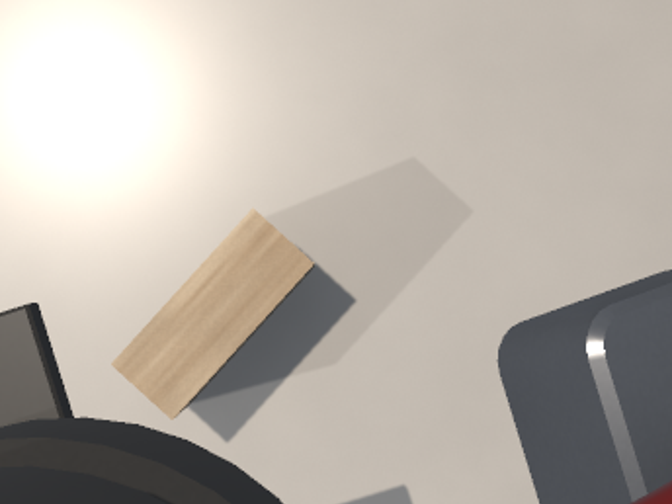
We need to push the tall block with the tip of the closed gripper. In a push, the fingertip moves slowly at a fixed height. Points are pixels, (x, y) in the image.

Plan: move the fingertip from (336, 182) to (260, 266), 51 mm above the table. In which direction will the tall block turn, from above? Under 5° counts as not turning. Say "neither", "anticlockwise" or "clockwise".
neither
